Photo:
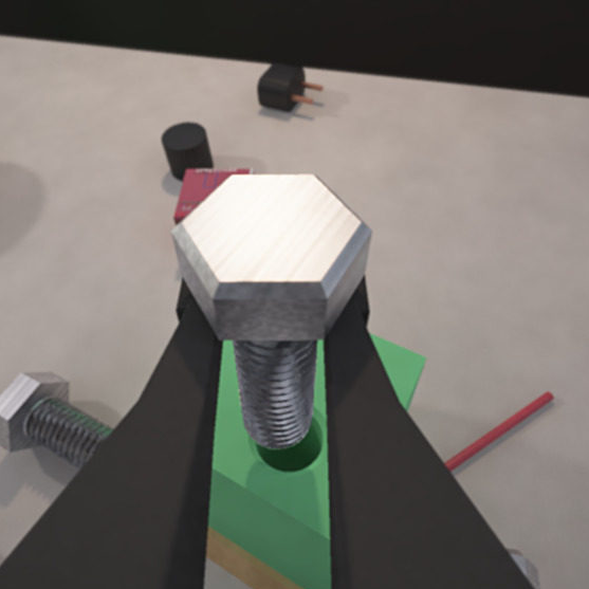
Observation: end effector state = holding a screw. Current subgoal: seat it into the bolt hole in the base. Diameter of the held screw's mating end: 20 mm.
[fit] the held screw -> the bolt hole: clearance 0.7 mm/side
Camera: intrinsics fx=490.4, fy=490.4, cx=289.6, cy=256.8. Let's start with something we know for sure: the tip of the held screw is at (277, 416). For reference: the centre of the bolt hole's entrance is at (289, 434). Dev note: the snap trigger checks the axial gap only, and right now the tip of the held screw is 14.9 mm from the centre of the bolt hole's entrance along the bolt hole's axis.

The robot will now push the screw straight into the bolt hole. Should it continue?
Not yet. Swing the screw's tail end 3° farther from the camera, pivoting on its leading end. Move the screw 3.5 mm right and 2.0 mm farther from the camera. Then slide it straight in.
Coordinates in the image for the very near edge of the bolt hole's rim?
(289, 469)
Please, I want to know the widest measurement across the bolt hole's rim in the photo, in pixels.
69 px
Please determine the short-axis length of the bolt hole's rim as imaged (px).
65 px
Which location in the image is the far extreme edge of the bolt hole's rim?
(289, 403)
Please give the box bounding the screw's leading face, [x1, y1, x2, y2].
[246, 388, 309, 447]
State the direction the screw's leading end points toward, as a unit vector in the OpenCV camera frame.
[0.00, 0.69, 0.72]
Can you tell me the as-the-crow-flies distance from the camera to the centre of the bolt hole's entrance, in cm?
16.2 cm
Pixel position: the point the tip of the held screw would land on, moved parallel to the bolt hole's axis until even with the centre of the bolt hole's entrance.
(277, 441)
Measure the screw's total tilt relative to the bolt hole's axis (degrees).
3°
